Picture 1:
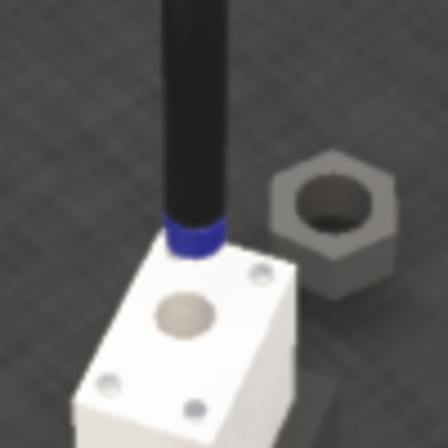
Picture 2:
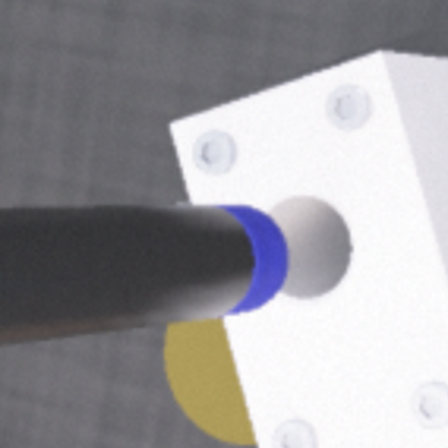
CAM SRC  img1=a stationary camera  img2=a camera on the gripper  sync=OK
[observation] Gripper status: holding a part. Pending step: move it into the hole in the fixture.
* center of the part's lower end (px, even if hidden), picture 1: (195, 240)
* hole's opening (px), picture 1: (184, 312)
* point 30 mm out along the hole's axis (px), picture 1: (182, 218)
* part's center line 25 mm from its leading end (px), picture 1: (195, 157)
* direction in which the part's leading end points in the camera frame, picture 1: [0.00, 0.74, 0.67]
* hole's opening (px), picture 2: (300, 247)
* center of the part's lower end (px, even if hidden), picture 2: (241, 258)
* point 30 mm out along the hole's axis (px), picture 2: (198, 258)
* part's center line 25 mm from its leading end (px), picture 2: (143, 265)
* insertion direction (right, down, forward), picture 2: [0.45, -0.02, 0.89]
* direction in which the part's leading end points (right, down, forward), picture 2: [0.44, -0.01, 0.90]
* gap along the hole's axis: 25.9 mm
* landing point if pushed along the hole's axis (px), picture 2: (326, 248)
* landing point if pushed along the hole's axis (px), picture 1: (197, 320)

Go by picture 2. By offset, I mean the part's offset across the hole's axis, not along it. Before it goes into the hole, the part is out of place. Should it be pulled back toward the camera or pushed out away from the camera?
Pushed out

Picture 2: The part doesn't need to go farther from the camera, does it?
Yes, it does.

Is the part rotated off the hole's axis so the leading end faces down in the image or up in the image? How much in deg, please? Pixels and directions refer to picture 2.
1 degree down

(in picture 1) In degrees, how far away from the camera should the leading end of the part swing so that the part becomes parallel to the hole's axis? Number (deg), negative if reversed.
0
